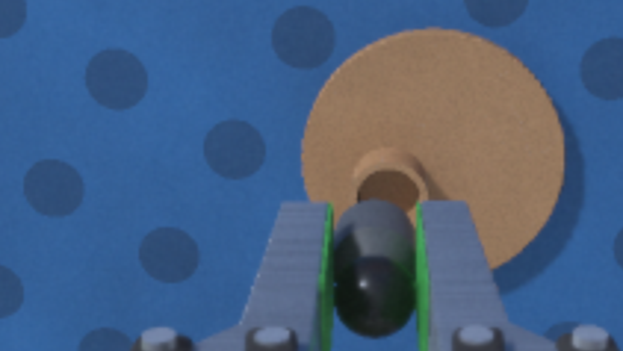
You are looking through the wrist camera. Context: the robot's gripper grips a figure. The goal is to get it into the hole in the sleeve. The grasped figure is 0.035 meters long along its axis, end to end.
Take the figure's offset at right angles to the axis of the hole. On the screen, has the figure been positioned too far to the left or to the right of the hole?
It has been positioned too far to the left.
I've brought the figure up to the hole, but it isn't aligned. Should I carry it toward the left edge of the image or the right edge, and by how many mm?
The right edge, 2 mm
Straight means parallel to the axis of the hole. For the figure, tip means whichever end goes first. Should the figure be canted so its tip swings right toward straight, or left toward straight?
Right
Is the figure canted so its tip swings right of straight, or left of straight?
Left
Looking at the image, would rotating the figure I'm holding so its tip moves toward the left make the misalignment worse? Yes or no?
Yes
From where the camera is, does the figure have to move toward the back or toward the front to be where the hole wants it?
back
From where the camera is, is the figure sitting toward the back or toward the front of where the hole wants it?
front
